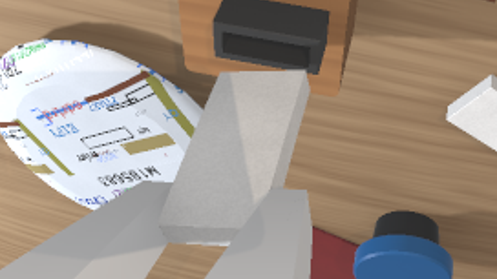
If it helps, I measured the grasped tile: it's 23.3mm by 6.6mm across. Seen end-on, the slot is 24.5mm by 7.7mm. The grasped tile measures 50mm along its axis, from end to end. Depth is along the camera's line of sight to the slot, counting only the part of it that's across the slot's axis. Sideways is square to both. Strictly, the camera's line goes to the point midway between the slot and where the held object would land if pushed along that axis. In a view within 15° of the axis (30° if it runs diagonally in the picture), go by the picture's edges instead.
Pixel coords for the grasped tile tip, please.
x=265, y=80
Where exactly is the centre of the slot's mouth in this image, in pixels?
x=265, y=49
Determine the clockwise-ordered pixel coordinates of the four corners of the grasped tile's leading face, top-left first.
x=220, y=71, x=305, y=69, x=310, y=89, x=227, y=90
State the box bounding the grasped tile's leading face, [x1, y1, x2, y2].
[220, 69, 310, 90]
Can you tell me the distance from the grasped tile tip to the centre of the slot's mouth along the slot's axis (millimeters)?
9.7 mm
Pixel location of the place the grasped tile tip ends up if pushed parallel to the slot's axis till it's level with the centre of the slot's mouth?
x=273, y=54
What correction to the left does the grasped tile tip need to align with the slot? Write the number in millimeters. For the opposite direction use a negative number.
2.6
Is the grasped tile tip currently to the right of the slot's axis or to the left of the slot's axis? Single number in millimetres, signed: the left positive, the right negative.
-2.6
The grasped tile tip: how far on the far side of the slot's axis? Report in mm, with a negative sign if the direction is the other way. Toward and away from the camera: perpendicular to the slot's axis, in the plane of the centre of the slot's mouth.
0.7
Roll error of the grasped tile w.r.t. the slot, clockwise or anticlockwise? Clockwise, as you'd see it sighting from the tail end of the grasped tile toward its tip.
Anticlockwise
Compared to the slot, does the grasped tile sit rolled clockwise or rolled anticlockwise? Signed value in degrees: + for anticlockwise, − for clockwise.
14
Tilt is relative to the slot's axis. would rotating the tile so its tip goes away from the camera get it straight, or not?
no
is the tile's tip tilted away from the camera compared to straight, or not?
yes
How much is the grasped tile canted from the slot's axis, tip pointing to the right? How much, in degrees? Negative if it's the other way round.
1
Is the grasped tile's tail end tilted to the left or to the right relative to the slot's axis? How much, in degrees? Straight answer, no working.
Left, 1 deg
